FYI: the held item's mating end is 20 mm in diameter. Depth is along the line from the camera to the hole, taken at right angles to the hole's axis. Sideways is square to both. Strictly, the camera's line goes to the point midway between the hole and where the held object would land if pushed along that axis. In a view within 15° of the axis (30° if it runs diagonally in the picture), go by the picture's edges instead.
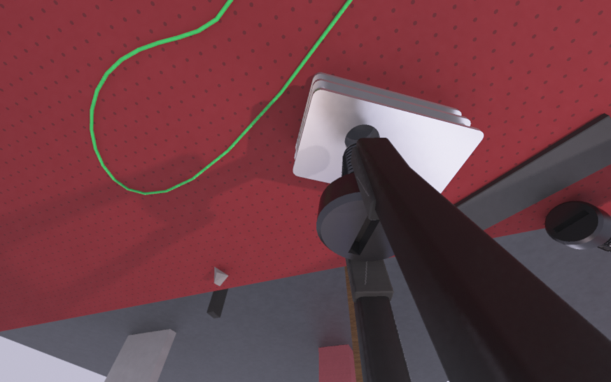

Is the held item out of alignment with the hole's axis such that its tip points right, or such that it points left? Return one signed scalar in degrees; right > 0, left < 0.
5
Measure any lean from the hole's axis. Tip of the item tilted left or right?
Right
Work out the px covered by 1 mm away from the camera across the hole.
1.4
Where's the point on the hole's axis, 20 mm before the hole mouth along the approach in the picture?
(367, 158)
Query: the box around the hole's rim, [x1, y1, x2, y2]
[344, 124, 379, 155]
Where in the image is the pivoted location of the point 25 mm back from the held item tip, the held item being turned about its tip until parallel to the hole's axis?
(367, 184)
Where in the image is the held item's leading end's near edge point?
(356, 142)
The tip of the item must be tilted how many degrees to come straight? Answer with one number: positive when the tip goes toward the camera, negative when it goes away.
+3°
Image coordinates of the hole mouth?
(362, 140)
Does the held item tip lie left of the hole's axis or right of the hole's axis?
left
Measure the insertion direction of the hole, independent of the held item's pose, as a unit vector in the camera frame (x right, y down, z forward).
[0.04, -0.63, 0.77]
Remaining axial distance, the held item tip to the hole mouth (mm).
18.3 mm
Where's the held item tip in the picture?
(360, 156)
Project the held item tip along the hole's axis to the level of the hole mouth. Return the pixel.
(356, 140)
